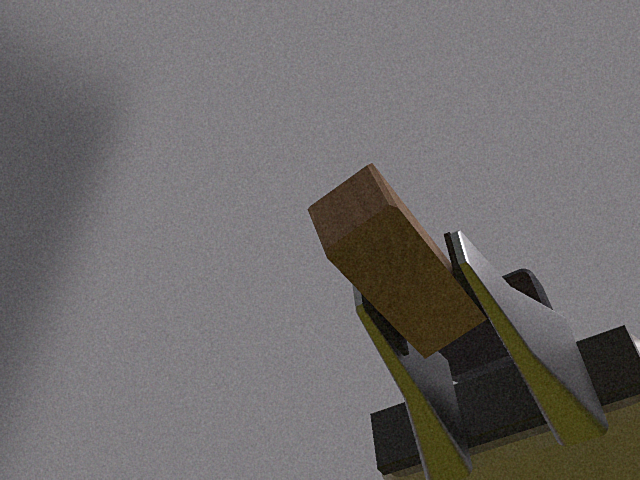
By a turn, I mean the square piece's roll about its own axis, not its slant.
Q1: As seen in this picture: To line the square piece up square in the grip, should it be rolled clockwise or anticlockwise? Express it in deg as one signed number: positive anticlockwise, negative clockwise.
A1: -12
